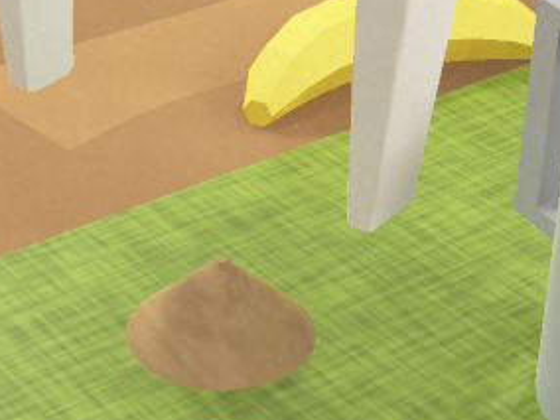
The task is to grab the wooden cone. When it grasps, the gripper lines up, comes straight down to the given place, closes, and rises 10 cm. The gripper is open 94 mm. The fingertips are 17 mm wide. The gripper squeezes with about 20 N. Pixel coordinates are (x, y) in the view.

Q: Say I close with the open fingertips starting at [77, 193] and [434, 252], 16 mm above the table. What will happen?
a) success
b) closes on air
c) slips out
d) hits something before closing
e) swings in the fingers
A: b
